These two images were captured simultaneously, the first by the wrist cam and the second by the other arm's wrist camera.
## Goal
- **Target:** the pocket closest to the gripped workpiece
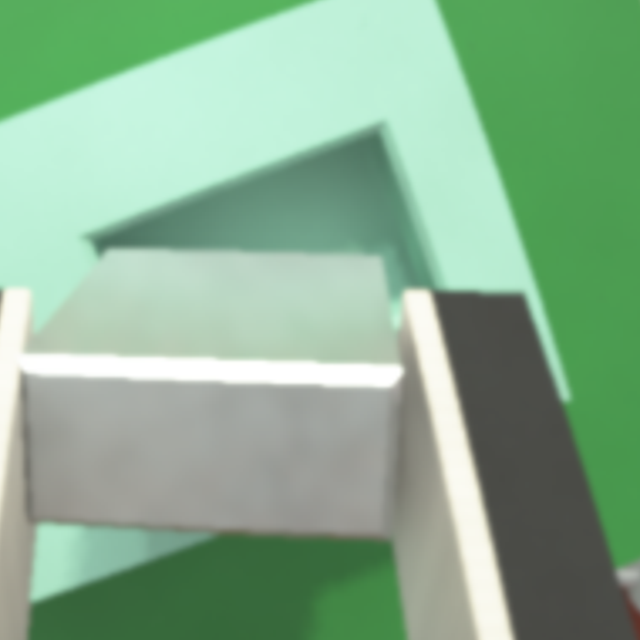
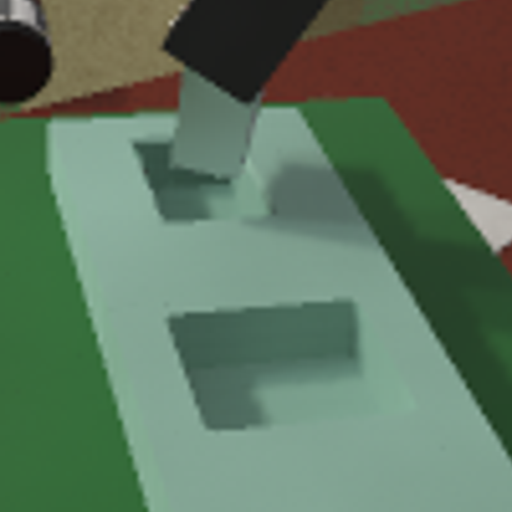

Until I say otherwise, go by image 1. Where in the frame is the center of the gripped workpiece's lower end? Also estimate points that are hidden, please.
[243, 313]
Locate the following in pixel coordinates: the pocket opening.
[268, 270]
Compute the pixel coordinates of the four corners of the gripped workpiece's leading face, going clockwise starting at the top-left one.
[118, 255], [372, 261], [367, 371], [120, 363]
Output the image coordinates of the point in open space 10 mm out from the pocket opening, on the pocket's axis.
[277, 282]
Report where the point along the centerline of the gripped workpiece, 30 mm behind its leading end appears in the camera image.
[214, 418]
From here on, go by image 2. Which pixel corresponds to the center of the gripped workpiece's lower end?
[216, 135]
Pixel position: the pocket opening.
[201, 175]
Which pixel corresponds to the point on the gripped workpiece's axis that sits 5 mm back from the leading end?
[220, 113]
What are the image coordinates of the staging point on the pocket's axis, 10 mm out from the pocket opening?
[202, 127]
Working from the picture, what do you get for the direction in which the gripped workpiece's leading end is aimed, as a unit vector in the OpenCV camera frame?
[-0.14, 0.79, 0.60]
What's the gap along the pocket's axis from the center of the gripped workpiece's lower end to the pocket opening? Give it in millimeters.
10 mm
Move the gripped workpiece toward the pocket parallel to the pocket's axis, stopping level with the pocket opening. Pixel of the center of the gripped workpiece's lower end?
[214, 184]
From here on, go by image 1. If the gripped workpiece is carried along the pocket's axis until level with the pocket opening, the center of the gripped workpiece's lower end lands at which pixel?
[238, 299]
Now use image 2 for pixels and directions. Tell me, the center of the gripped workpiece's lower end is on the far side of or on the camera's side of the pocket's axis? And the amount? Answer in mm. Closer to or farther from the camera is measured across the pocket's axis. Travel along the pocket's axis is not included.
camera's side, 4 mm
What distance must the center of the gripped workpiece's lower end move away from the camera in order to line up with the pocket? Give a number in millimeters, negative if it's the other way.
4
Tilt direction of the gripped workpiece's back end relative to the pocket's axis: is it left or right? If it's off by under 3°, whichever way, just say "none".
right
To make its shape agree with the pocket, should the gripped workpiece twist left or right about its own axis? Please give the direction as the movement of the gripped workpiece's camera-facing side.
right
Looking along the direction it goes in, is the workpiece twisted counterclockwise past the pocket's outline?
No.
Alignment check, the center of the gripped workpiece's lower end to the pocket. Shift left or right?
left
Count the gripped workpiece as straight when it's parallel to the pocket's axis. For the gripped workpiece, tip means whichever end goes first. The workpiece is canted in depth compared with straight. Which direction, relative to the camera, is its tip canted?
Away from the camera
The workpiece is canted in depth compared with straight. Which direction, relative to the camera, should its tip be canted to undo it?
Toward the camera
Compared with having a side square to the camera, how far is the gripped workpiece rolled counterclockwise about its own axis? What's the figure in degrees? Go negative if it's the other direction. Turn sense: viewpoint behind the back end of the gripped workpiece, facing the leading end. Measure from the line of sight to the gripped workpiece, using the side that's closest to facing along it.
-4.4
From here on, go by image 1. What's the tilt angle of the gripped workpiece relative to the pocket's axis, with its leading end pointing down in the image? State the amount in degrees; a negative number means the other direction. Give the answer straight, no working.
-6.6
